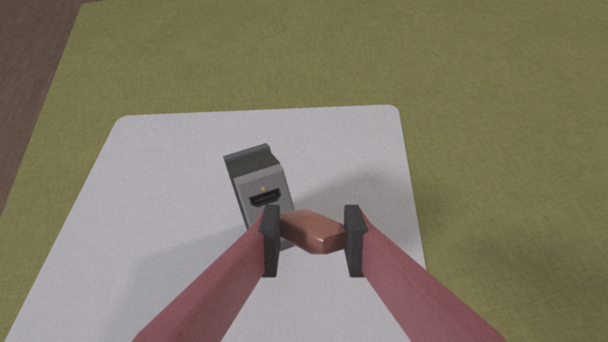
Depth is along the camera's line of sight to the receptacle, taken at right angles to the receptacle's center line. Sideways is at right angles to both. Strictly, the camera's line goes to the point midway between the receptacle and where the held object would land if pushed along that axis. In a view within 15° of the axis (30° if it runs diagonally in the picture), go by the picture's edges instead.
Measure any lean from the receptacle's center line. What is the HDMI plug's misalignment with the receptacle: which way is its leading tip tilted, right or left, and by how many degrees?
Left, 19 degrees
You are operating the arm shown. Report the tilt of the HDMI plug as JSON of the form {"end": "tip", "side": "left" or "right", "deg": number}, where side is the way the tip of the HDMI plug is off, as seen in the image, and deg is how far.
{"end": "tip", "side": "left", "deg": 19}
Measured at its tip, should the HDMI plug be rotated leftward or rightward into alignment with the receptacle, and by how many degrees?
Rightward, 19°
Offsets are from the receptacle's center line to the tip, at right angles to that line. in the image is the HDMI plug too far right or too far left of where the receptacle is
too far right
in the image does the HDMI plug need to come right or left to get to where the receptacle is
left
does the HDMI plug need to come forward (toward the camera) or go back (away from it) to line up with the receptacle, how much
forward, 3.8 mm
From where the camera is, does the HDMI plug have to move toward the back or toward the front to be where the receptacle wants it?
front
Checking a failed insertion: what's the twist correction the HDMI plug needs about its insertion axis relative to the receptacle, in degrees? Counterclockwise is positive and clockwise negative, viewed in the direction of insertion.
15°
